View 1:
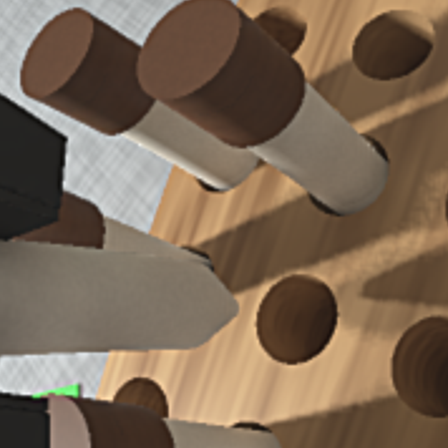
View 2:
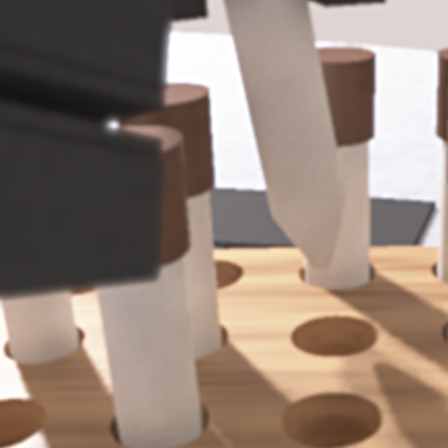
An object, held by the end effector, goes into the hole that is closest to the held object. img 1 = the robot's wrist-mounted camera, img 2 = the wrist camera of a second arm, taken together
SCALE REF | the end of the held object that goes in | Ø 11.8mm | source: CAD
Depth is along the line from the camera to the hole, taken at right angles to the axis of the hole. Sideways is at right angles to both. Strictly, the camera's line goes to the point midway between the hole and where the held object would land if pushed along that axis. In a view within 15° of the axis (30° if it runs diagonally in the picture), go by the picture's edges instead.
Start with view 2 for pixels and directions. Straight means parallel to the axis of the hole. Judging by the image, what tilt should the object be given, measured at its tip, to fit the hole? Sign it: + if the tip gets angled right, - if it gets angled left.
-10°

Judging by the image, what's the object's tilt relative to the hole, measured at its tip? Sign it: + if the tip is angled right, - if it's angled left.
10°

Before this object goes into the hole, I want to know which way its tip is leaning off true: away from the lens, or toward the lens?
Away from the lens

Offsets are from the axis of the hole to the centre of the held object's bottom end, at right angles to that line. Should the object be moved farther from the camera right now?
No

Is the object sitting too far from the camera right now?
Yes

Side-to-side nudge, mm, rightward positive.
1.7 mm

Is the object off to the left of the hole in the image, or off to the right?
It's off to the left.
